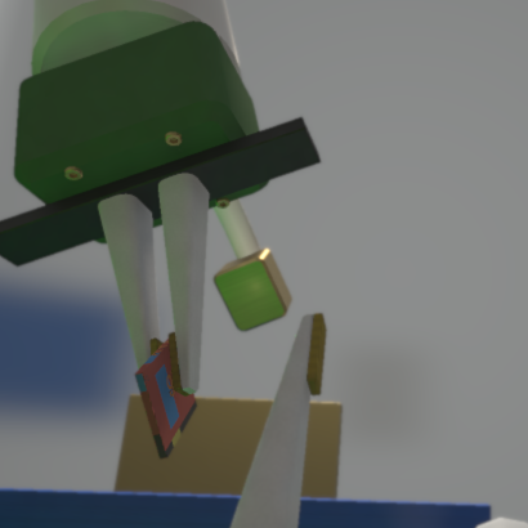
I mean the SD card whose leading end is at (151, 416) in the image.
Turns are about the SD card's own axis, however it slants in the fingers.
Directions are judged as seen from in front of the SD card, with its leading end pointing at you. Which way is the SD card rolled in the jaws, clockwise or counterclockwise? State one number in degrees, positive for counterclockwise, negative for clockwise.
-8
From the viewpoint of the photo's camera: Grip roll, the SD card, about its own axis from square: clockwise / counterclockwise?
Clockwise
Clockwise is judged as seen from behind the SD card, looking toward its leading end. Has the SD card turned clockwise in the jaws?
No
